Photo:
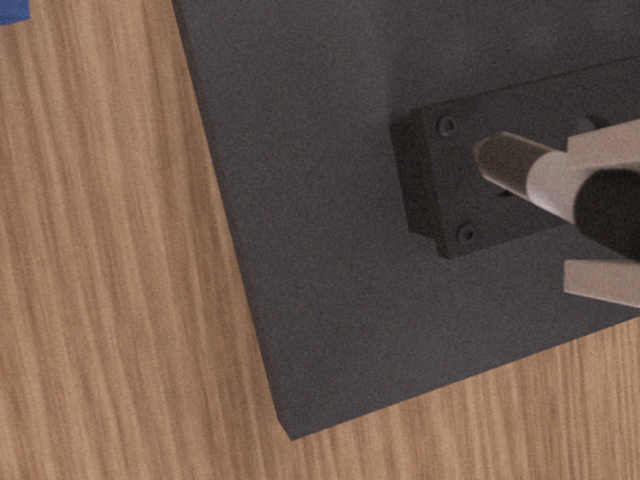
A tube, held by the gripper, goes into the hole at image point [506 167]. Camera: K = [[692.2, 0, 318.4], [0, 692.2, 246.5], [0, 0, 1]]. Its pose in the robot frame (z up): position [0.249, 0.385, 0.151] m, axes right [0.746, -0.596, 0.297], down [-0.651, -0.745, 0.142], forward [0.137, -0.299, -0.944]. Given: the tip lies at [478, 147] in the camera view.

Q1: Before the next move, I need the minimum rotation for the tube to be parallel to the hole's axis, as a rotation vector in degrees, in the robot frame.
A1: [-9, 8, 0]

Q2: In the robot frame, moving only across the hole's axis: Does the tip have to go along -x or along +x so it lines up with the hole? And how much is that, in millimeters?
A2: 6.1 mm +x

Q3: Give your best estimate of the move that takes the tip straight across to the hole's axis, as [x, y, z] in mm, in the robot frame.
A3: [6.1, -11.2, 0.0]

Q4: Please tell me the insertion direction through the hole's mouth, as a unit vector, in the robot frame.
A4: [0.00, 0.00, -1.00]

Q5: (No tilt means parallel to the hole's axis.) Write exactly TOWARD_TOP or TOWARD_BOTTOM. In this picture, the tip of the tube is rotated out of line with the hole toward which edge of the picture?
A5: TOWARD_TOP

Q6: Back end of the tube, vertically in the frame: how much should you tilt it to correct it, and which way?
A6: 12°, up

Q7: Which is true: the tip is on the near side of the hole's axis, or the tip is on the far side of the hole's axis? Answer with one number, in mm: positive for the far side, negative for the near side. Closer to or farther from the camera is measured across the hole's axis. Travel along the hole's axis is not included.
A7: -12.0

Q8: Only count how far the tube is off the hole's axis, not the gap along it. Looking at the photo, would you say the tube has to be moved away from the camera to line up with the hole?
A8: Yes

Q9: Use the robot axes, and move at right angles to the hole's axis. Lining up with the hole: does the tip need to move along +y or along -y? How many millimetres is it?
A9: 11.2 mm -y

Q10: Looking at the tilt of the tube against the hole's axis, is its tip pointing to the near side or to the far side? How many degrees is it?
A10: 0 degrees

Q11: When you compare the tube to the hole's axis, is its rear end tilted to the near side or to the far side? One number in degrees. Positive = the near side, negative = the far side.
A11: 0
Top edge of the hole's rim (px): [508, 136]
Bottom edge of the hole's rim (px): [503, 197]
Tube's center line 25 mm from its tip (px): [536, 173]
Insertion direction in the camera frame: [-0.30, -0.14, 0.94]
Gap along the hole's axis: 6.1 mm
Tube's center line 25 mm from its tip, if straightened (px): [540, 148]
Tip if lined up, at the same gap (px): [519, 167]
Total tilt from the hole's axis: 12 degrees
